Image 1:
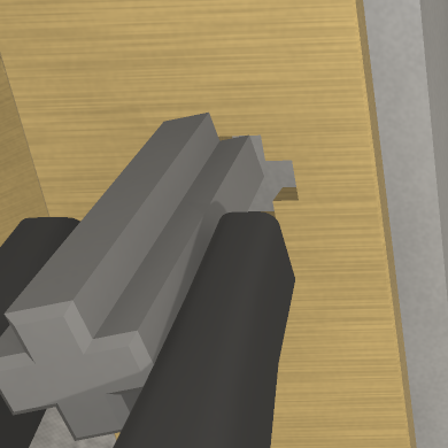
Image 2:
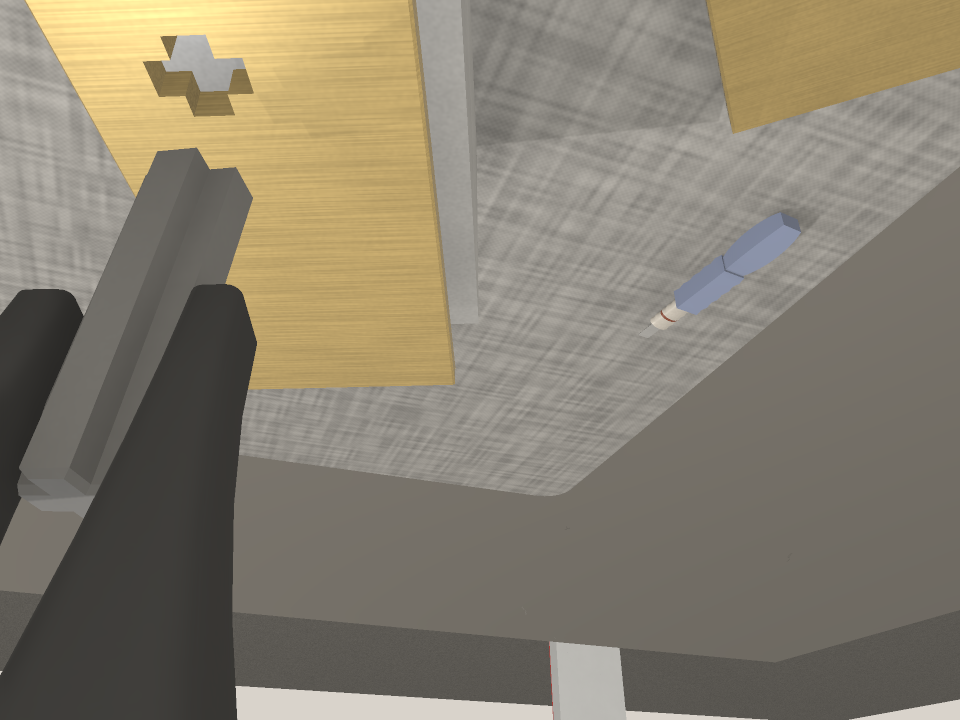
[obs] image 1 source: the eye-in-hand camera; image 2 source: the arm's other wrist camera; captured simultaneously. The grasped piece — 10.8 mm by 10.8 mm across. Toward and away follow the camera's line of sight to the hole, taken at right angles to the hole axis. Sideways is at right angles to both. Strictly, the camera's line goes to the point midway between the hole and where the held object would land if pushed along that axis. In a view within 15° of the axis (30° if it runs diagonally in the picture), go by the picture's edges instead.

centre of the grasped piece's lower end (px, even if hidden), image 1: (207, 163)
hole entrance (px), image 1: (248, 181)
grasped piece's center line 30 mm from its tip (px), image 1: (112, 312)
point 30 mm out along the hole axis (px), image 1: (146, 304)
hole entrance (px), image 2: (199, 77)
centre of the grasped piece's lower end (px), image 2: (201, 182)
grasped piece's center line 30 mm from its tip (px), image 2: (113, 414)
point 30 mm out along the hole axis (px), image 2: (143, 293)
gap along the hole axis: 10 mm
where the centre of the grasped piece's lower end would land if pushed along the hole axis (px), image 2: (216, 118)
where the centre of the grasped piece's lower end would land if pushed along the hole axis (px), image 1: (237, 132)
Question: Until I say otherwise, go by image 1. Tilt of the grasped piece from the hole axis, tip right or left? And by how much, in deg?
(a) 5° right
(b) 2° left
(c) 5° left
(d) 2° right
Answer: c
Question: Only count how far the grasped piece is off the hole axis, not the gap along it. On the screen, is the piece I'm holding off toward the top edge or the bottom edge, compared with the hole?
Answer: top
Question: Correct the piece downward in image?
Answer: Yes
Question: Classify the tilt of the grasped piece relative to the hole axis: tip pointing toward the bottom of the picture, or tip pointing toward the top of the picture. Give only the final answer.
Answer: up
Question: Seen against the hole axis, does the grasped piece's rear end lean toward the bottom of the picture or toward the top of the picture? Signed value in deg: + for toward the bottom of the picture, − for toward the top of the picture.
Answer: 2
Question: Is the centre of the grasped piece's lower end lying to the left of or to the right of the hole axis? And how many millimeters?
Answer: 0 mm
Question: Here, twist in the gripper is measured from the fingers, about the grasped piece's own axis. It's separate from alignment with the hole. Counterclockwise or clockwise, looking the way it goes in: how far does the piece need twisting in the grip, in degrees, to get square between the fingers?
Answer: clockwise, 8 degrees
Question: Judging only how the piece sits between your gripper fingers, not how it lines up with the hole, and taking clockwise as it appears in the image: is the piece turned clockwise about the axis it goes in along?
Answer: No
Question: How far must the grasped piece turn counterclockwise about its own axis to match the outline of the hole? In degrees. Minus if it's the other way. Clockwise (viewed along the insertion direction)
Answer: -8
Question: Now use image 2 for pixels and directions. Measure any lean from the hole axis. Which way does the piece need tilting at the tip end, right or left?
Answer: Left
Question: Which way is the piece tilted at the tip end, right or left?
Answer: Right
